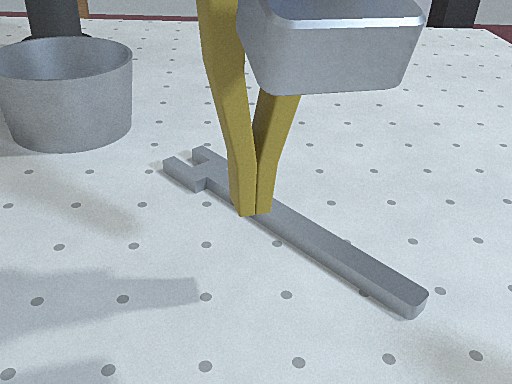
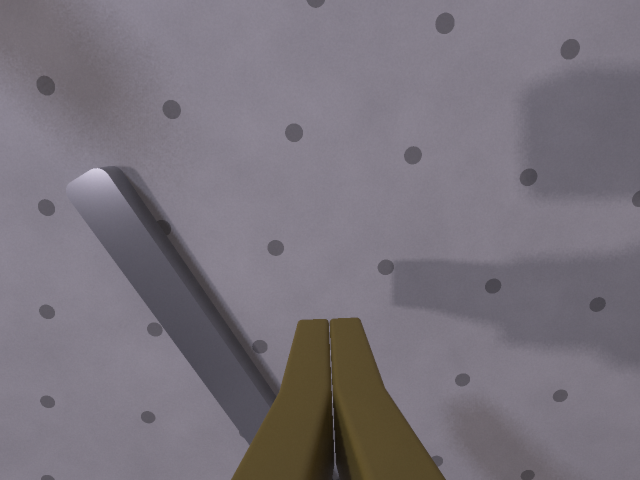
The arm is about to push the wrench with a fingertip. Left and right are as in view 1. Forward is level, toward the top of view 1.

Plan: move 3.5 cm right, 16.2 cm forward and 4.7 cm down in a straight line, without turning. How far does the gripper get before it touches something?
All the way
